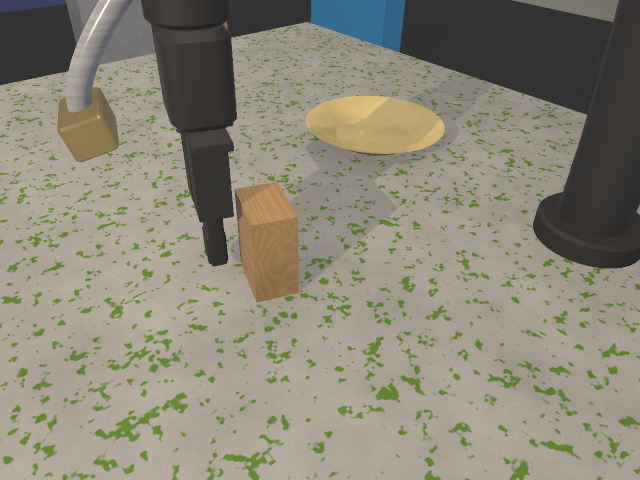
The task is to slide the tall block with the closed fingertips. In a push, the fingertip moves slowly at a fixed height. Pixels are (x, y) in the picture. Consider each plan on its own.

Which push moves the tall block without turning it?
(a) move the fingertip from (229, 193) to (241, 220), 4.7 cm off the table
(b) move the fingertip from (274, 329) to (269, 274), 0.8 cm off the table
(b)
